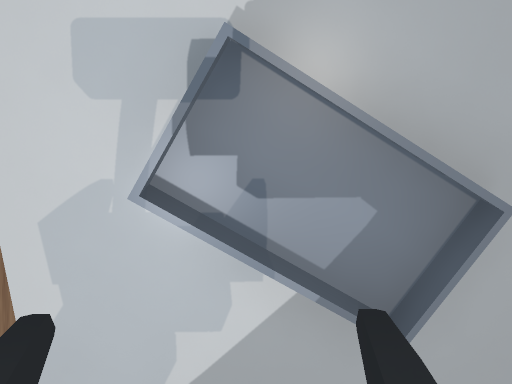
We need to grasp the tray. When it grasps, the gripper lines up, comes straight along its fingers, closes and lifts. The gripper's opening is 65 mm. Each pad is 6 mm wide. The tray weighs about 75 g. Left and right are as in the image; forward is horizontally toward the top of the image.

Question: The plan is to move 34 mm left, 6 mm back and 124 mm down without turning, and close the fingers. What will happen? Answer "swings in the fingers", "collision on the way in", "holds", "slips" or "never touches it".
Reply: holds

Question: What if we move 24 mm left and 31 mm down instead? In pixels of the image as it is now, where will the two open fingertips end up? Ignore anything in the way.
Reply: (16, 260) and (248, 257)

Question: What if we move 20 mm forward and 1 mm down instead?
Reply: (43, 232) and (361, 227)

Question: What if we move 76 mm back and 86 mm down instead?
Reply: (157, 363) and (301, 360)

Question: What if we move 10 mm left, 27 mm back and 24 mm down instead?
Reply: (65, 358) and (295, 354)

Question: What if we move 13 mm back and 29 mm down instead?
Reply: (102, 304) and (330, 301)

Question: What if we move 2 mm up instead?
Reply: (47, 324) and (359, 319)

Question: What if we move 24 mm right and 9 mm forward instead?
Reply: (162, 283) and (472, 278)
